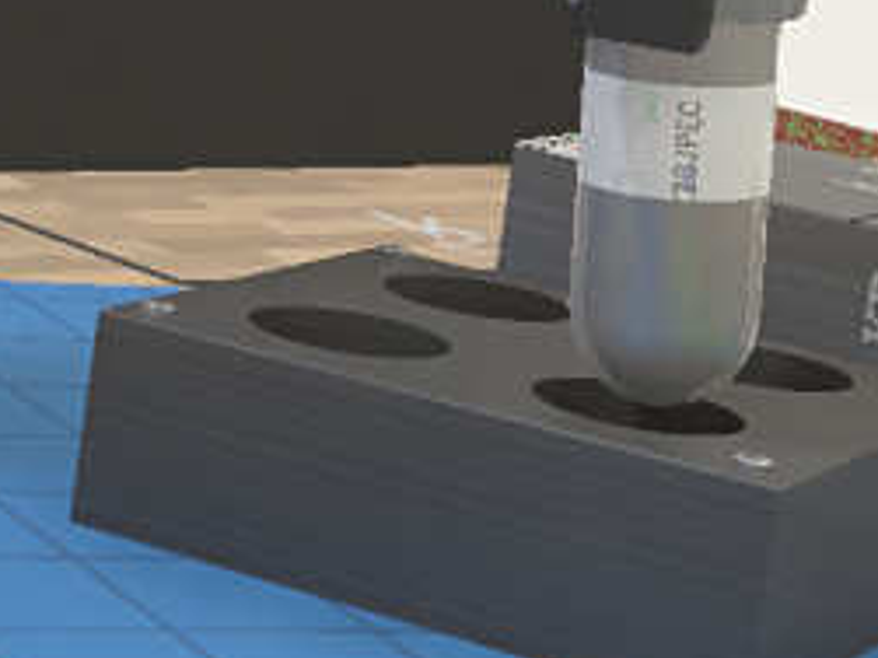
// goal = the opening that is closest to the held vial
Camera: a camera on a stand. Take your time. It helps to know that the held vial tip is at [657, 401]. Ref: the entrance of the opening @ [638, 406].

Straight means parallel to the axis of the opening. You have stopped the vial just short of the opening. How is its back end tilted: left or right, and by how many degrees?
Left, 5°

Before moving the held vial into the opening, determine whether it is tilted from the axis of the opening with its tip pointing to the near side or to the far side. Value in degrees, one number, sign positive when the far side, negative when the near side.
1

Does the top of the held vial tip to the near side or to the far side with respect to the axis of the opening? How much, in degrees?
1 degree to the near side

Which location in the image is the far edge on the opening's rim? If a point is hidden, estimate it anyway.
[641, 384]

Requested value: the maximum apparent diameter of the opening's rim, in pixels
219

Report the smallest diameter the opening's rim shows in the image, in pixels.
45

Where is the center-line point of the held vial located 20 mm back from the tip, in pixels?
[668, 242]

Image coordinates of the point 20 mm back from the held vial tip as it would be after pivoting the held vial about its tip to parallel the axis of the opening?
[682, 243]

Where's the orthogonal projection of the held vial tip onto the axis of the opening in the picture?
[639, 395]
